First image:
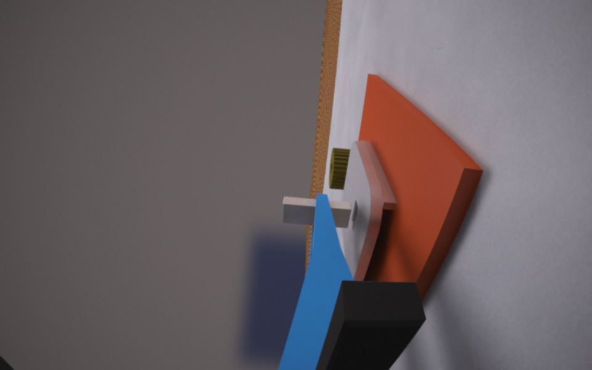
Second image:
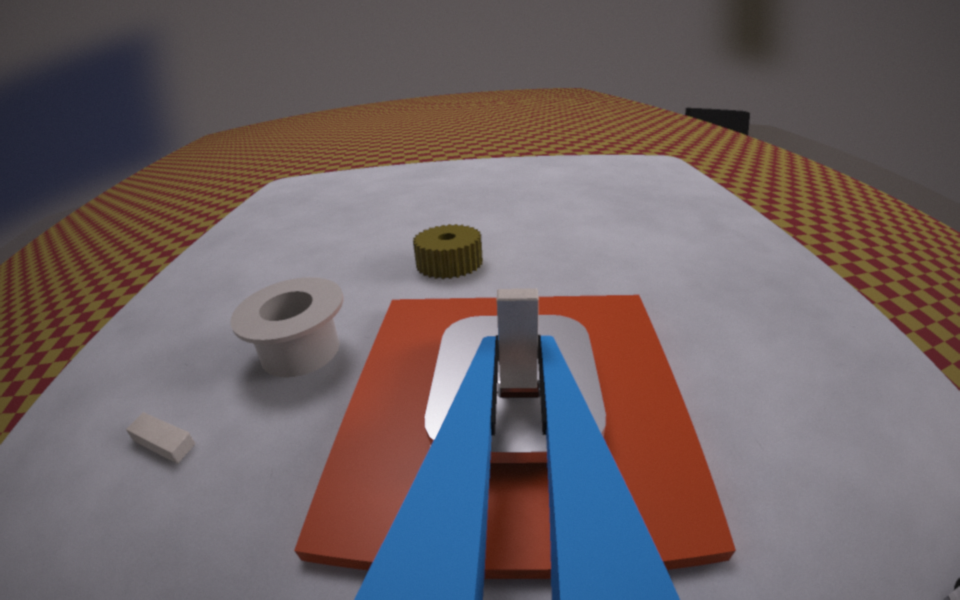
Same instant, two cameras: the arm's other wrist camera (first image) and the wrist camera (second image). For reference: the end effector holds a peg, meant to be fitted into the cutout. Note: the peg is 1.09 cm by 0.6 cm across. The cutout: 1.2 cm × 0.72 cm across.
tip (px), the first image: (349, 215)
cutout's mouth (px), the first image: (354, 215)
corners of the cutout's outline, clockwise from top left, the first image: (355, 200), (357, 209), (352, 230), (351, 220)
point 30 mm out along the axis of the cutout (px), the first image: (289, 210)
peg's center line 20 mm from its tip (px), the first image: (306, 211)
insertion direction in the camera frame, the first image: [1.00, 0.08, -0.02]
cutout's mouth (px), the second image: (519, 388)
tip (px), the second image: (518, 382)
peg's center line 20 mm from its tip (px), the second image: (518, 326)
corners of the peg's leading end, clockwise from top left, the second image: (501, 376), (535, 376), (535, 387), (501, 388)
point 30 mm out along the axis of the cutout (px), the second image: (518, 303)
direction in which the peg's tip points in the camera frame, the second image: [0.06, 0.86, 0.51]
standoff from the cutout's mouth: 2.4 mm
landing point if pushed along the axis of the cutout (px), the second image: (518, 388)
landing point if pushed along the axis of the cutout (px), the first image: (354, 215)
